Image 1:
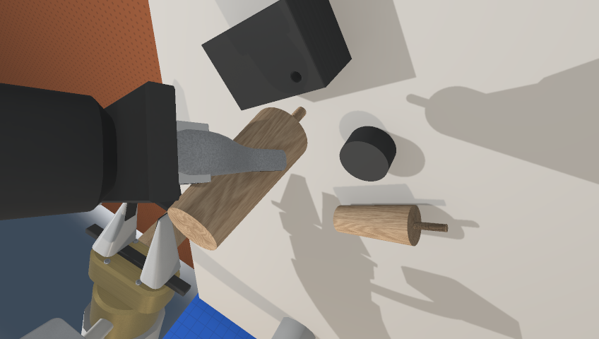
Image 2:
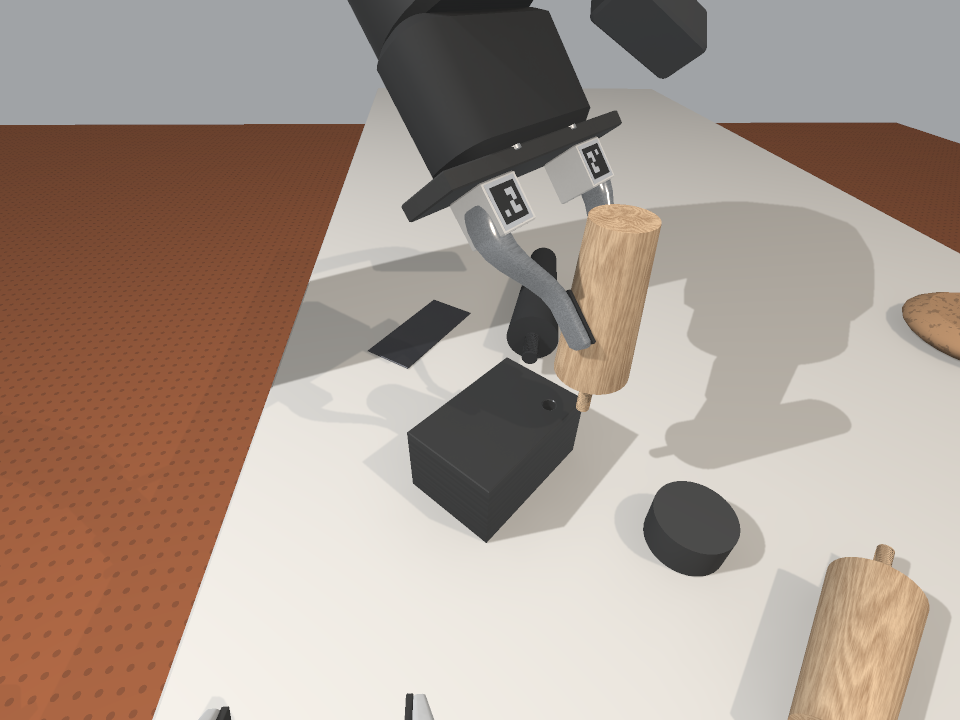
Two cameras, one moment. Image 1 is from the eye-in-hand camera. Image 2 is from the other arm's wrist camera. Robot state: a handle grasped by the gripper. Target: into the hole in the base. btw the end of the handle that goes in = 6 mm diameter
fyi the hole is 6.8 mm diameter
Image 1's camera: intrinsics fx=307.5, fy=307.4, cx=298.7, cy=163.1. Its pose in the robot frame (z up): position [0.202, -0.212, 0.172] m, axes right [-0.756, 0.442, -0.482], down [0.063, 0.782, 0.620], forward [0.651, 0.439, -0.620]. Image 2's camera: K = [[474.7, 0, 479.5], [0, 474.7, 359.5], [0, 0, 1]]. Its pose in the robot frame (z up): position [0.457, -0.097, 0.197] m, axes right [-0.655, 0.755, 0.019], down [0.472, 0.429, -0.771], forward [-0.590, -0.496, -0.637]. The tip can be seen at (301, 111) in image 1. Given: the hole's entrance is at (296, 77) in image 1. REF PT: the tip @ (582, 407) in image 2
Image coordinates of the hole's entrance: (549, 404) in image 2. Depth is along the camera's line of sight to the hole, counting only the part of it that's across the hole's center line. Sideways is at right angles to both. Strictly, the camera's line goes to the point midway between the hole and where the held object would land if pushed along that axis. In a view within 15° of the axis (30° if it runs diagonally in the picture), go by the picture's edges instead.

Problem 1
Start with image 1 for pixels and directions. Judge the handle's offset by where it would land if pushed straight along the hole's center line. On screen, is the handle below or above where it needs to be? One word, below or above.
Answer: below
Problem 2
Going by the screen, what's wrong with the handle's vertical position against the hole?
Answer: It's low
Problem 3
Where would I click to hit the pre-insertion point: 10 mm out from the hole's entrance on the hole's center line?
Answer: (286, 85)
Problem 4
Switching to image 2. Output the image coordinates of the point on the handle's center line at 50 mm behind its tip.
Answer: (602, 314)
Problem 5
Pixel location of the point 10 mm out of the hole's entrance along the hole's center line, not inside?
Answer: (551, 389)
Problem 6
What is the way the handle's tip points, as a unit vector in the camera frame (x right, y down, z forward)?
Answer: [-0.02, 0.77, 0.64]
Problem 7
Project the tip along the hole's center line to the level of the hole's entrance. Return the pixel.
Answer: (579, 421)
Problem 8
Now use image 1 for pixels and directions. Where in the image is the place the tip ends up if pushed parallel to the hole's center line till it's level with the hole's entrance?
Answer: (309, 103)
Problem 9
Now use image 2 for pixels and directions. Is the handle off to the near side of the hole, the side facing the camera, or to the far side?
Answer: near
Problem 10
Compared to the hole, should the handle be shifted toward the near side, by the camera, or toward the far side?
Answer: Toward the far side, 6.9 mm.
